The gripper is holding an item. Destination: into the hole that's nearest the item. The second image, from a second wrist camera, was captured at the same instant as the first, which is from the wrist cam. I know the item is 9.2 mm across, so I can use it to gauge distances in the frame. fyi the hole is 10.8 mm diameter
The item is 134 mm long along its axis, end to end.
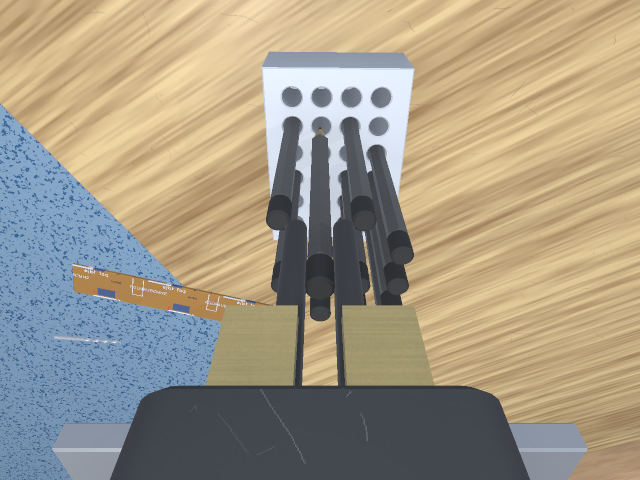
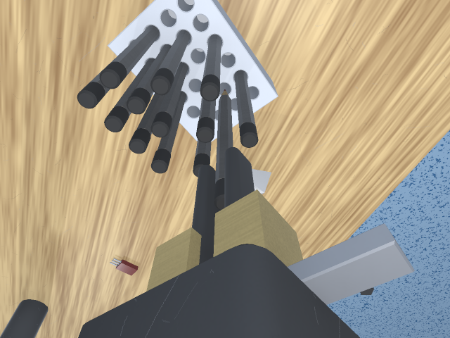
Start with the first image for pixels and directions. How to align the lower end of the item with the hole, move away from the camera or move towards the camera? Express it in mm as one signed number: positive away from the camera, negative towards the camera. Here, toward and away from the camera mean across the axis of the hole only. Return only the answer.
0.0
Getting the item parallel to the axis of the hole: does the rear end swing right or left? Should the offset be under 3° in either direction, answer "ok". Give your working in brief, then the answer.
Leading end at (319, 127)
50 mm back along its center line: (319, 167)
If it were straight, that would be at (319, 167)
The difference has a component of 0.3 px right
At about 2.18 px/mm, that's 0.3 / 2.18 = 0.1 mm
Its rear end leans asin(0.1 / 50) = 0° that way
Answer: ok
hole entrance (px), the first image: (321, 126)
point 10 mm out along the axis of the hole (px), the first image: (321, 133)
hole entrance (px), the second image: (224, 89)
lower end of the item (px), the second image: (224, 89)
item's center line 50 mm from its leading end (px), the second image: (224, 117)
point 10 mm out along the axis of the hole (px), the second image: (224, 94)
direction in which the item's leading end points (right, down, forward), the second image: [0.00, -0.57, 0.82]
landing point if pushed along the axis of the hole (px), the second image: (224, 89)
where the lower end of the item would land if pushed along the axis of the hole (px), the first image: (320, 126)
